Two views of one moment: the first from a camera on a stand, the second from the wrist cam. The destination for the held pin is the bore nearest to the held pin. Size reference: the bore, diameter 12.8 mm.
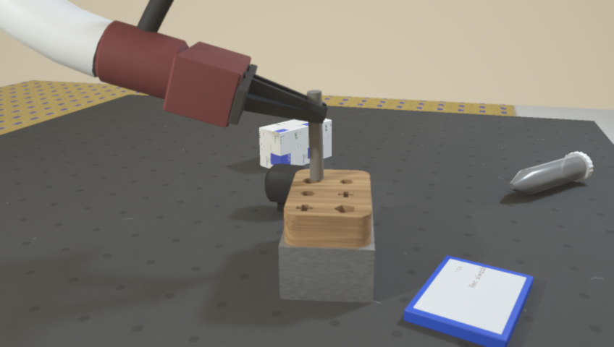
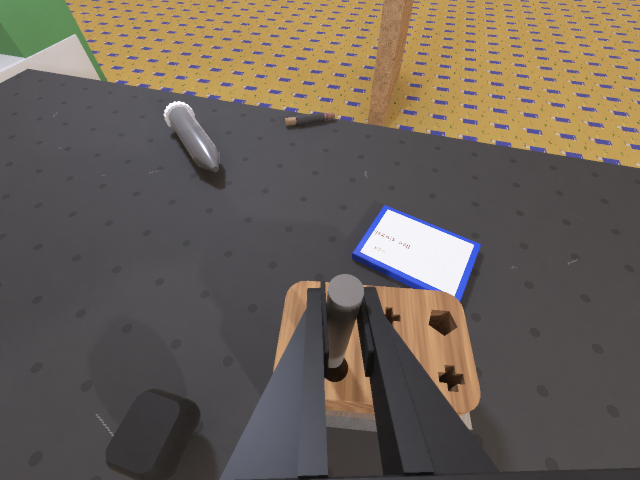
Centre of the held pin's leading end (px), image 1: (316,178)
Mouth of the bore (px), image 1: (311,180)
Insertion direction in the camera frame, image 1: [0.00, 0.94, 0.33]
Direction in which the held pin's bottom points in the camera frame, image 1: [0.03, 0.93, 0.36]
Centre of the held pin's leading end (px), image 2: (332,356)
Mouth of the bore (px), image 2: (334,367)
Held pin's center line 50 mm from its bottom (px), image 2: (341,313)
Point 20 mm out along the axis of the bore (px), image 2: (336,353)
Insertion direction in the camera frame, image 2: [0.00, 0.61, 0.79]
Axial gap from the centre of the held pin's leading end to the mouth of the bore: 1.9 mm
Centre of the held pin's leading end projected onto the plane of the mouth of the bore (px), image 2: (332,357)
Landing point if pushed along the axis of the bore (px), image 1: (316,180)

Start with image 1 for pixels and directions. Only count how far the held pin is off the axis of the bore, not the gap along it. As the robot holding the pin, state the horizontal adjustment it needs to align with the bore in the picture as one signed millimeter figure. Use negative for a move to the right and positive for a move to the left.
+4.5 mm

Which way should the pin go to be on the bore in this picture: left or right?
left

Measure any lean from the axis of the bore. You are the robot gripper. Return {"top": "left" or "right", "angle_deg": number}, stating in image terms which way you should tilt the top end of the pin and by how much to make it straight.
{"top": "right", "angle_deg": 2}

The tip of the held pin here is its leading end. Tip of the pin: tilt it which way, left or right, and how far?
2° to the left

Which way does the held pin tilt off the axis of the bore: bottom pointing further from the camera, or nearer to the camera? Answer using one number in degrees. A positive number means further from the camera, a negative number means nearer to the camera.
2

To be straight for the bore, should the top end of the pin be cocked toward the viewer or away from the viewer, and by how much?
Away from the viewer, 2°

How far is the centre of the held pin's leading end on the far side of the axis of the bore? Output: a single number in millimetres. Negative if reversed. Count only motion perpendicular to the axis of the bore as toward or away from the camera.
1.1

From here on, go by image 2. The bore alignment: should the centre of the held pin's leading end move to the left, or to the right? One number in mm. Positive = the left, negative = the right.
-1.7

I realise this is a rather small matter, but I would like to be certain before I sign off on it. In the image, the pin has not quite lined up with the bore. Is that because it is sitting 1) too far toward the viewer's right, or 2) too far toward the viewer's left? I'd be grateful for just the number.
2
